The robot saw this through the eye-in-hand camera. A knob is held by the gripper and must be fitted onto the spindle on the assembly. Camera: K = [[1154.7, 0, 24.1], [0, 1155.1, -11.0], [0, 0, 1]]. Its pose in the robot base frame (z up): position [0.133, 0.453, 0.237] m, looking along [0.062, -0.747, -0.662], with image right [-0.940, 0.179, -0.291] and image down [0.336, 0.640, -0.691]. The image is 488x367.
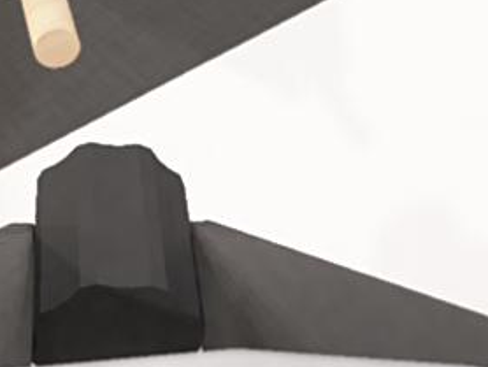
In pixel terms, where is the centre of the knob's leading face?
(108, 197)
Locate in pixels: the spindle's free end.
(57, 48)
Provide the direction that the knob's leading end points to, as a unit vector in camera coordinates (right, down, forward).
[0.02, -0.52, 0.85]
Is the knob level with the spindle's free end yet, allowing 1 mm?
No
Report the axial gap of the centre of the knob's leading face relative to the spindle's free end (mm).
23.4 mm
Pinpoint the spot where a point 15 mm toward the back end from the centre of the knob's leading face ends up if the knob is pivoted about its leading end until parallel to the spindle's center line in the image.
(139, 306)
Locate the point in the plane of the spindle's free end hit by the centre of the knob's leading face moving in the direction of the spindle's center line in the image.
(72, 67)
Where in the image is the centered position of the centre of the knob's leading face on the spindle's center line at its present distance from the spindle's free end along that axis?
(91, 177)
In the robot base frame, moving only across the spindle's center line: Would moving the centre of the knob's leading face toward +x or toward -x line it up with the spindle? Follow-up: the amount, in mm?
+x, 0.8 mm
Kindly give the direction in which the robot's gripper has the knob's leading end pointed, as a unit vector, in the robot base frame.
[-0.14, -0.97, -0.21]
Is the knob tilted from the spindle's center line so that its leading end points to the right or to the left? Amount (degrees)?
Right, 8°
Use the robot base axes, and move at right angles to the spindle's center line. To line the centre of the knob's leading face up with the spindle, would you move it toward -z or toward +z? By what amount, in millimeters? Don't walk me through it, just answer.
+z, 3.3 mm
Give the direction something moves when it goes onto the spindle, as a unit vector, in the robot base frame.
[0.00, -0.98, -0.17]
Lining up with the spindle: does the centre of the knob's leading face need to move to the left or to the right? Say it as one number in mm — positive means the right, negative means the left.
-1.1
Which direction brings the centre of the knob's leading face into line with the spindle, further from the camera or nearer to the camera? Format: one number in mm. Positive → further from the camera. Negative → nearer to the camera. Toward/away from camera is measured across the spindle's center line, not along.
-3.3
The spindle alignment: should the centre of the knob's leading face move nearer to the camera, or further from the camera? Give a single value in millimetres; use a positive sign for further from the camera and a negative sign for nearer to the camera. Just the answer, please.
-3.3
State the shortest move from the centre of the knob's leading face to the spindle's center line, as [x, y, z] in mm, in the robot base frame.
[0.8, -0.6, 3.3]
